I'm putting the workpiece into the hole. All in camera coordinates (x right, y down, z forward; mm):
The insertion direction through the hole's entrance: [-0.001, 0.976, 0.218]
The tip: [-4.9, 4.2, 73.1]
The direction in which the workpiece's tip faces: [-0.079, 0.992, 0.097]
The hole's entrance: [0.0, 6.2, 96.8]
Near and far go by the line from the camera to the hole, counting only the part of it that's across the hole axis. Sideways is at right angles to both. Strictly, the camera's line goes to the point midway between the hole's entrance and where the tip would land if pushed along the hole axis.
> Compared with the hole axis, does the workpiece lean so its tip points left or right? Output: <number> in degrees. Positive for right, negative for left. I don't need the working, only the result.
-5
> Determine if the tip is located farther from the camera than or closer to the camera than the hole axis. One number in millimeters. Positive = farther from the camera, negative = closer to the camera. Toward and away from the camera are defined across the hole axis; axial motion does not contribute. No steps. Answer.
-23
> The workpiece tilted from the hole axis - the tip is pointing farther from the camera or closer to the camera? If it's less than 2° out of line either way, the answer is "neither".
Closer
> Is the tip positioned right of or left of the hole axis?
Left
